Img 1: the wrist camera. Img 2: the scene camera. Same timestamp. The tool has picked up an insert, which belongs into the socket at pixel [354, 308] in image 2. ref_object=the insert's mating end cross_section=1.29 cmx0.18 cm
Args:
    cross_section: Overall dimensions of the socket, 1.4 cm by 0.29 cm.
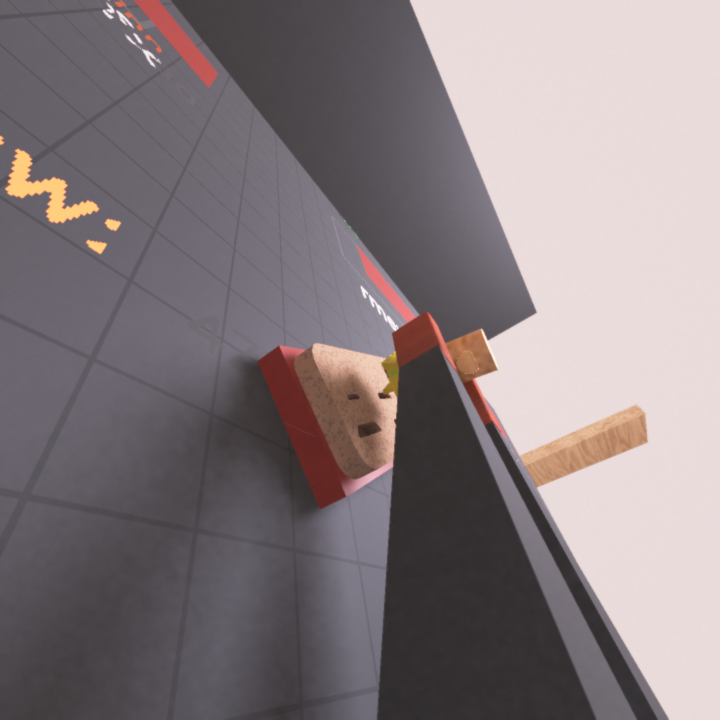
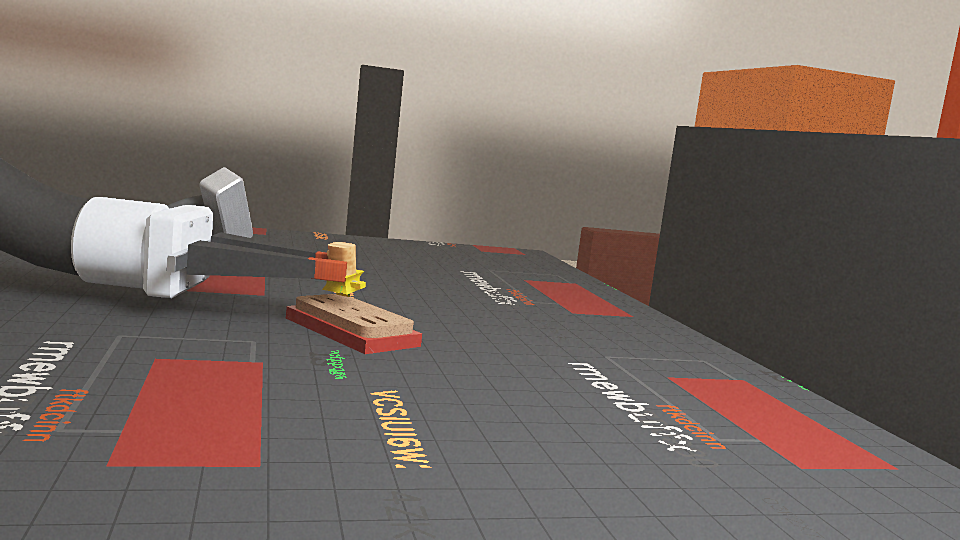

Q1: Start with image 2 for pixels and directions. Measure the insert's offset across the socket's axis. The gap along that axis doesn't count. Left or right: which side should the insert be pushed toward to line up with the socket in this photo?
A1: right
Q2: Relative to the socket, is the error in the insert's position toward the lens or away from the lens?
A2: Away from the lens
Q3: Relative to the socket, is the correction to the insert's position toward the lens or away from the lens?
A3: Toward the lens
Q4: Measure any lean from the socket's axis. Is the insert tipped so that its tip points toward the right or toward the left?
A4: Its tip points toward the right.
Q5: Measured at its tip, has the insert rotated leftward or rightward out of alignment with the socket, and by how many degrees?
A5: Rightward, 6.9°
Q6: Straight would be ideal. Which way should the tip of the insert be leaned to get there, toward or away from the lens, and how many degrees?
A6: Toward the lens, 4.9°
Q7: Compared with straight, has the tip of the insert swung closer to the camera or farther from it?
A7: farther
